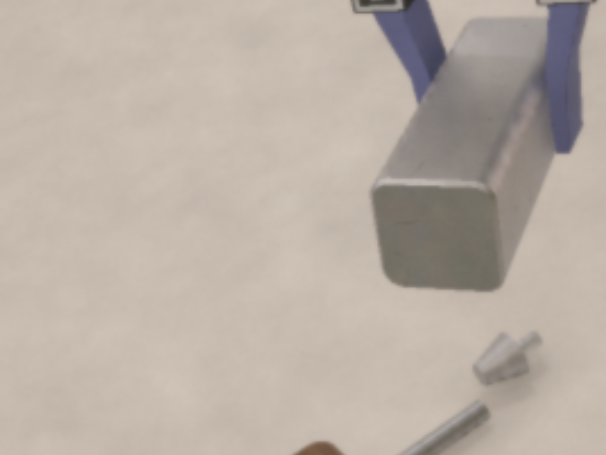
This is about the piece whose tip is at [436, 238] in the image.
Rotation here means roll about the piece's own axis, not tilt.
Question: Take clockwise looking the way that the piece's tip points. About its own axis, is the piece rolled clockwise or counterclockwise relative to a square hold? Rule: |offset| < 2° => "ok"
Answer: counterclockwise
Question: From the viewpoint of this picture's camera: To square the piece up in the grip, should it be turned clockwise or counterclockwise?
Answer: counterclockwise
